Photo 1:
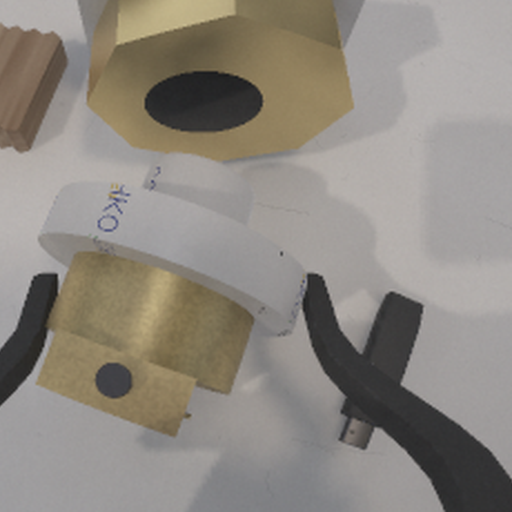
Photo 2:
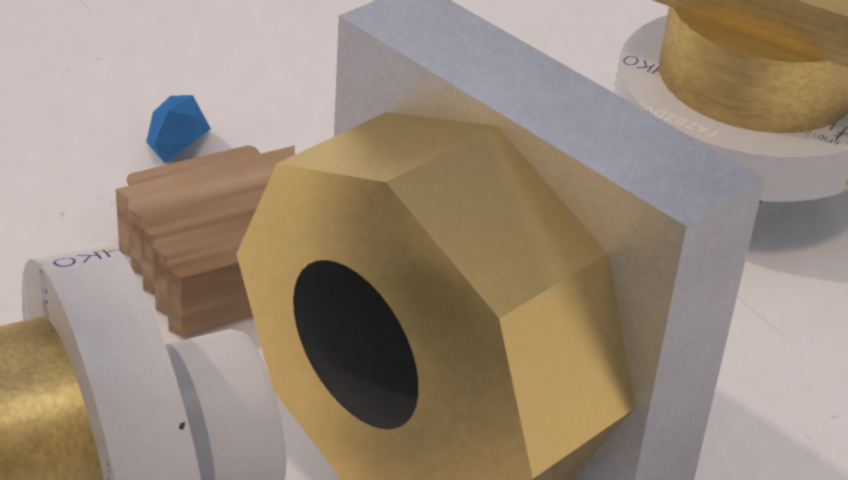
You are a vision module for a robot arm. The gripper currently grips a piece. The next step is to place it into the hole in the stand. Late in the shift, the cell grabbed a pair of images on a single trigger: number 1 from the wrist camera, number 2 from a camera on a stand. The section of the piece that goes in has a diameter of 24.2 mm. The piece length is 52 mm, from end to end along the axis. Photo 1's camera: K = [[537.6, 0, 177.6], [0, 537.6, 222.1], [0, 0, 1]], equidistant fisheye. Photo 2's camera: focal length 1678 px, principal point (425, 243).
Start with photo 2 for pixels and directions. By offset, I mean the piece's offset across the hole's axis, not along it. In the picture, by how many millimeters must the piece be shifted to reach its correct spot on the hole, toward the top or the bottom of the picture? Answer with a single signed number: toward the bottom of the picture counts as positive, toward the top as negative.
-1 mm
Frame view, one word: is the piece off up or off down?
down
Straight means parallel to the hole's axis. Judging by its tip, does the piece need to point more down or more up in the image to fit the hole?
up
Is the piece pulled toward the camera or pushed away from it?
pushed
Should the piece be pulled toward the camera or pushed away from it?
pulled
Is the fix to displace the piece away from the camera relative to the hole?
No
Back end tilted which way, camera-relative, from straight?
Away from the camera.
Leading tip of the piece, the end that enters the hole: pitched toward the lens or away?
Toward the lens
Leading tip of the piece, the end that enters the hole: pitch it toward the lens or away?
Away
